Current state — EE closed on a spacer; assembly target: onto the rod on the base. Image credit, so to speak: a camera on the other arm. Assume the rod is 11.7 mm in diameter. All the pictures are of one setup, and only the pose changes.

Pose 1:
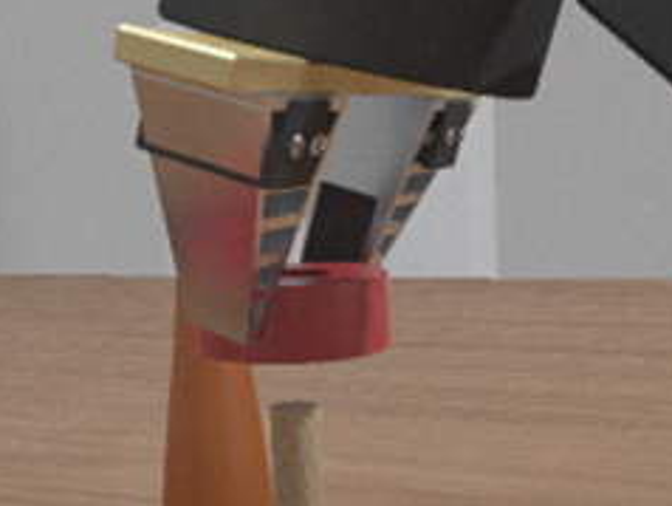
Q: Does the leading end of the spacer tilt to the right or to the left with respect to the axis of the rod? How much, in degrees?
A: 0°

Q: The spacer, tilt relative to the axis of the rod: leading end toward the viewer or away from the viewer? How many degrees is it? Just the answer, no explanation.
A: 0°
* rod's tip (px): (295, 406)
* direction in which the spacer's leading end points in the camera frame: [0.05, 0.99, 0.10]
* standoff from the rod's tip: 14 mm

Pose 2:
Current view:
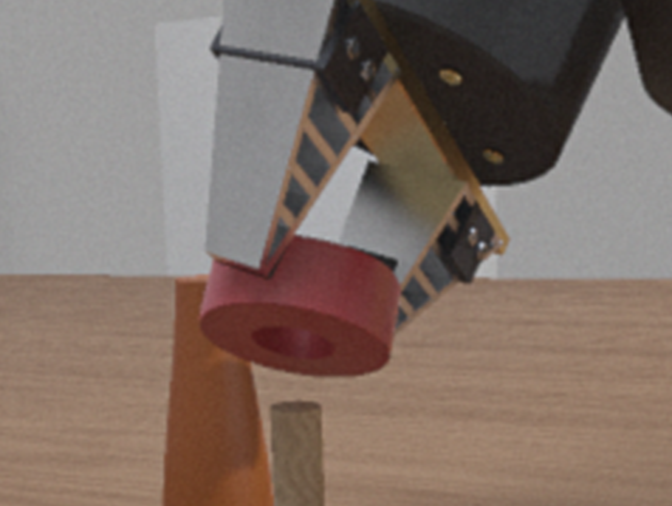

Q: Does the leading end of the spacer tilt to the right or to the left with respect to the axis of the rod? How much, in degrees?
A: 12° left

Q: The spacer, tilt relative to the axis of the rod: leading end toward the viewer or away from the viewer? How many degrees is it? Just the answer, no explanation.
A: 31° toward
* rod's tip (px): (295, 406)
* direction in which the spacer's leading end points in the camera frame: [-0.22, 0.90, -0.39]
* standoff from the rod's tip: 15 mm

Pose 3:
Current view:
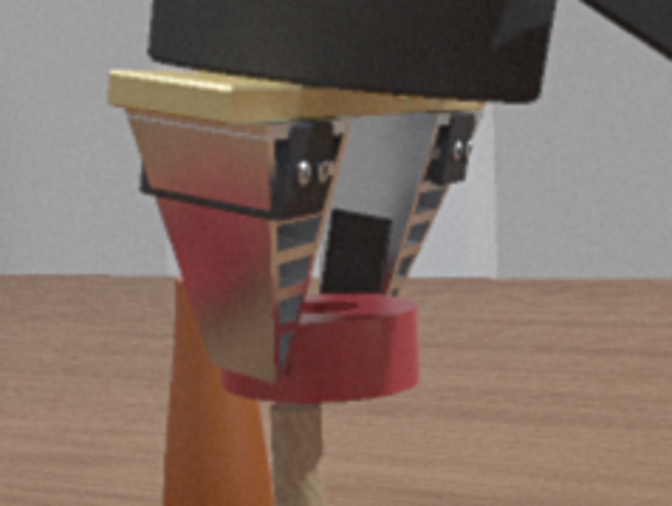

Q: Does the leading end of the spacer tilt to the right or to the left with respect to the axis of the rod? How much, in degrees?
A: 0°

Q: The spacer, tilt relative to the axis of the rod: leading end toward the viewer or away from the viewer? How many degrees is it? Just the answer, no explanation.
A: 0°
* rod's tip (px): (295, 406)
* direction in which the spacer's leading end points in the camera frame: [0.05, 0.99, 0.10]
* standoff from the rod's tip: 7 mm

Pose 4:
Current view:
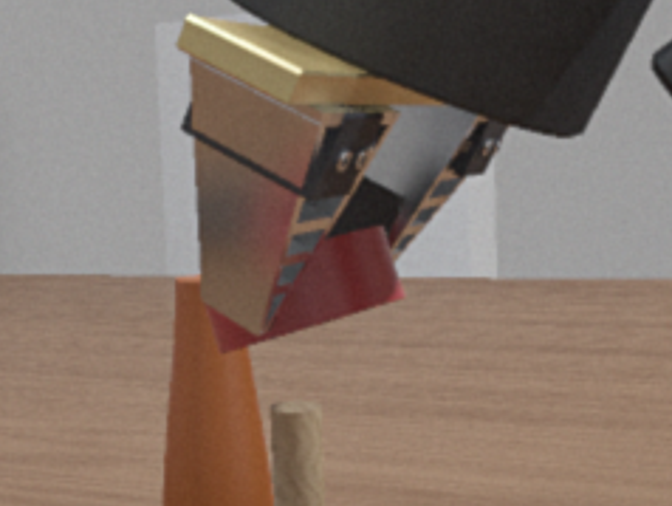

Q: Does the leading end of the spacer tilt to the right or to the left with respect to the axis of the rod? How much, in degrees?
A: 15° right

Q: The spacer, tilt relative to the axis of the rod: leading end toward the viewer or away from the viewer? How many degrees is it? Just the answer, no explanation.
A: 9° toward
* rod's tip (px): (295, 406)
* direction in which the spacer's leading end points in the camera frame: [0.29, 0.95, -0.08]
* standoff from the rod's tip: 18 mm

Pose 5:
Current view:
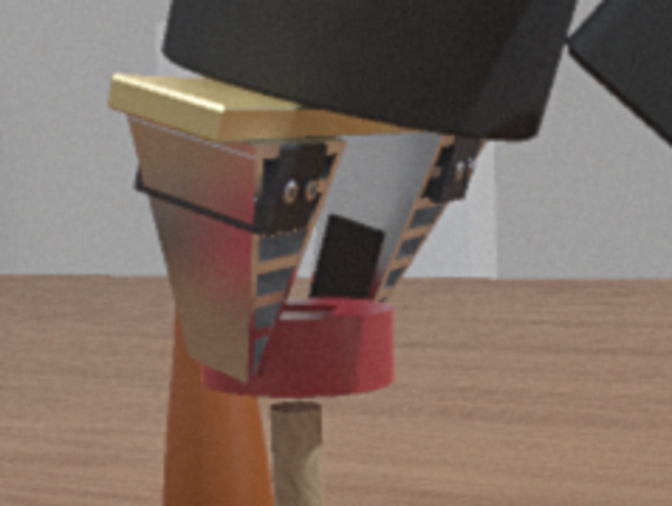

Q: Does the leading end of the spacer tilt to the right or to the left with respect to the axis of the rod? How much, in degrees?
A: 1° left

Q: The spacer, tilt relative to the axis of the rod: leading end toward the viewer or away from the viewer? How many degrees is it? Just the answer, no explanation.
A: 2° toward
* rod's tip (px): (295, 406)
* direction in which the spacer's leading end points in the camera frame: [0.03, 1.00, 0.07]
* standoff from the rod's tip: 6 mm
